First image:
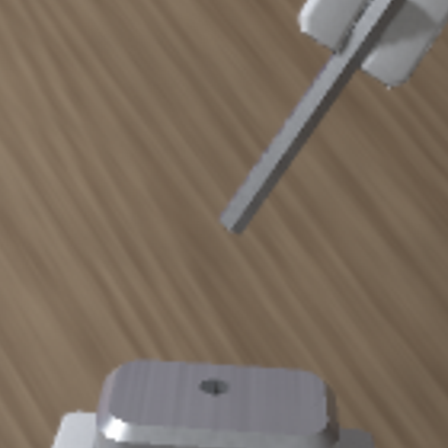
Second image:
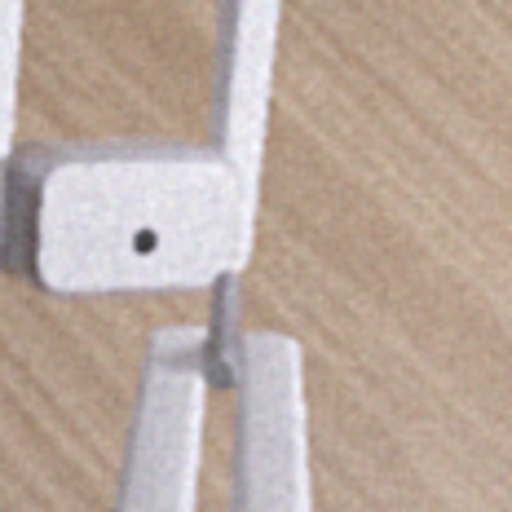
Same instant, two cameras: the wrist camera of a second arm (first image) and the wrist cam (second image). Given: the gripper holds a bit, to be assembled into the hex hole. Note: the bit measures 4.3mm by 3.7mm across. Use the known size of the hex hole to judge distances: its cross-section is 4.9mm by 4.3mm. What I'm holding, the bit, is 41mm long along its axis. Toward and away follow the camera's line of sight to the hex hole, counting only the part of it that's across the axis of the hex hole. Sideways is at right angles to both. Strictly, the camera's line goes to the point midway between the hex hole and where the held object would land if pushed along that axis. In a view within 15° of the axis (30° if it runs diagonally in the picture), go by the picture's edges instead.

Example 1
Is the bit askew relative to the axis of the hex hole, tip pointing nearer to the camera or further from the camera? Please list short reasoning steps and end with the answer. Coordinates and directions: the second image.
Tip at (226, 283)
30 mm back along its center line: (222, 345)
If it were straight, that would be at (350, 334)
The difference has a component of 95.9 px nearer to the camera
At about 7.12 px/mm, that's 95.9 / 7.12 = 13.5 mm
Its tail end leans asin(13.5 / 30) = 27° that way, so its tip points further from the camera
=> further

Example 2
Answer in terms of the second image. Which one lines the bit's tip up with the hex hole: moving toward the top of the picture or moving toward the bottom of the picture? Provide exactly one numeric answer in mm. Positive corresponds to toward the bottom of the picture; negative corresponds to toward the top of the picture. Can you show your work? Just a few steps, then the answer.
Tip at (226, 283), hex hole at (145, 241)
Gap along the axis ≈ 26.4 mm
Pushed straight in, it lands at (139, 247)
Its miss has a component of 7.3 px toward the bottom of the picture
Scale that way ≈ 6.8 px/mm
Offset = 7.3 / 6.8 = 1.1 mm
=> -1.1

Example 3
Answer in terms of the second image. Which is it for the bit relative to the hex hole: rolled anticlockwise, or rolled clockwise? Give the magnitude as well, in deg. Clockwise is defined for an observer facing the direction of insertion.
Unclear from this view: somewhere between 22 degrees clockwise and 14 degrees anticlockwise. A closer look or another angle would help.

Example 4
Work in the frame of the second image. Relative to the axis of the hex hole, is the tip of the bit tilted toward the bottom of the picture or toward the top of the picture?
up

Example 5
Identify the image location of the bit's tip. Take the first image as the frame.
(229, 226)

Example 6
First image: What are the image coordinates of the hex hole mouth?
(214, 386)

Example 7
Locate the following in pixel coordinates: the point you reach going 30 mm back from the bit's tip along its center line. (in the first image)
(347, 57)

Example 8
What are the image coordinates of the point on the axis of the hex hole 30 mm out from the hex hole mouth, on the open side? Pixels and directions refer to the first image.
(224, 205)

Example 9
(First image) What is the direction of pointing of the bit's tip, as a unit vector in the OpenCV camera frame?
[-0.54, 0.79, 0.29]

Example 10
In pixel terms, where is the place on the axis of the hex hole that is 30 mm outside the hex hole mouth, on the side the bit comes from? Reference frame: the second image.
(245, 282)

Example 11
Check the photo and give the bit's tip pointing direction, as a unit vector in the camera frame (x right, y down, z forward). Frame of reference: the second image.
[0.07, -0.06, 1.00]

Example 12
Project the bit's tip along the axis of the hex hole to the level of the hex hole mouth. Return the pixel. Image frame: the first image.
(220, 384)

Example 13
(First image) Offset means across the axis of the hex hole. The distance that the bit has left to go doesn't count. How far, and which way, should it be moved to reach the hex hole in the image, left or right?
0.9 mm left
